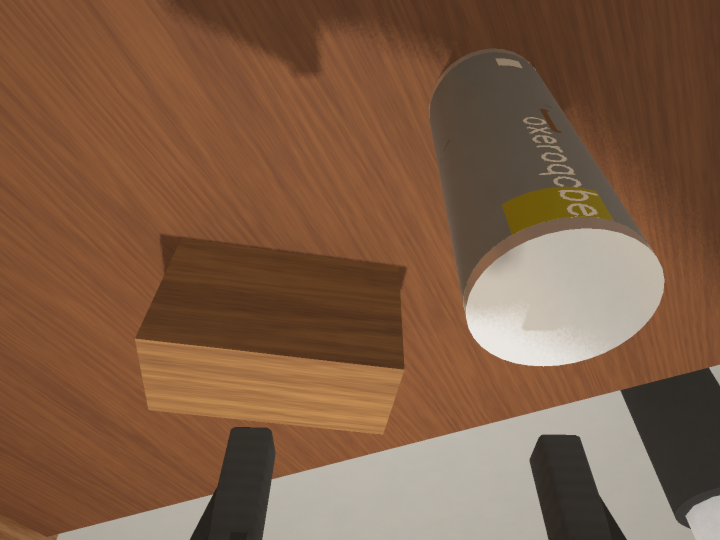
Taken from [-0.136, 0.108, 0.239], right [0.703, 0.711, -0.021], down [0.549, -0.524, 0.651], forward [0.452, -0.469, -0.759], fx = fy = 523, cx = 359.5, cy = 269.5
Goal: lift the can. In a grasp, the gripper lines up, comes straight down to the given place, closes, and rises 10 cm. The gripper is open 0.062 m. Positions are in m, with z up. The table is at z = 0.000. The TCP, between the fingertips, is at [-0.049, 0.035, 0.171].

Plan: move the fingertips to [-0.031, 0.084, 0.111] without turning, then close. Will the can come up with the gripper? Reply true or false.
true

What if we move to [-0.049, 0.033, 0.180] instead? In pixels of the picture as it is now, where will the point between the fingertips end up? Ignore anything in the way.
[397, 483]

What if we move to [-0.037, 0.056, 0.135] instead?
[482, 317]

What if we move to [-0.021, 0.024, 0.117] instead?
[426, 349]

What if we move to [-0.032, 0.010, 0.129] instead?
[374, 377]
